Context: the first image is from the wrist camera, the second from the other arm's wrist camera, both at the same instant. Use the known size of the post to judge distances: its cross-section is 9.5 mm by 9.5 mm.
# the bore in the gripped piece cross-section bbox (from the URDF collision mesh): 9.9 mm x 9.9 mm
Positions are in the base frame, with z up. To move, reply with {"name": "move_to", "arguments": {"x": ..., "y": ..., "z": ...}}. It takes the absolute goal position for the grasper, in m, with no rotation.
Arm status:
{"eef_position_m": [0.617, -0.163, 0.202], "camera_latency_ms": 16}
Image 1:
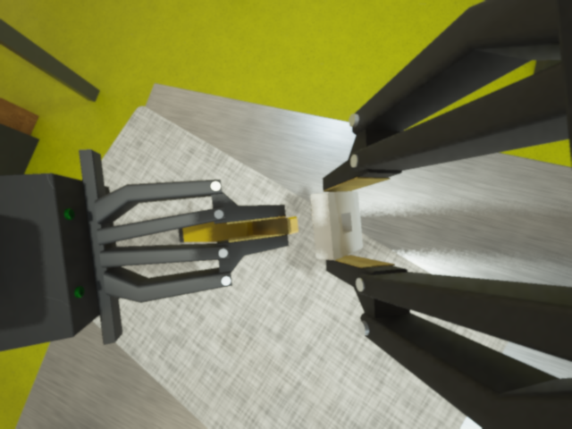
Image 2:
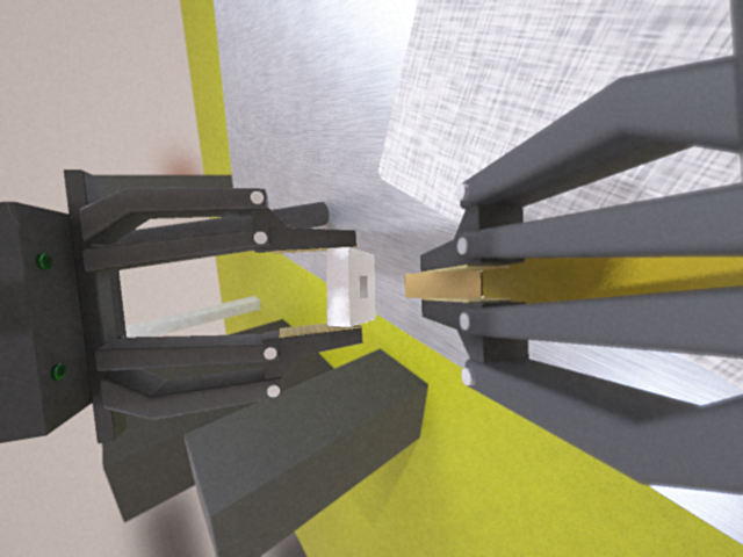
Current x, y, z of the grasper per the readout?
[0.617, -0.163, 0.202]
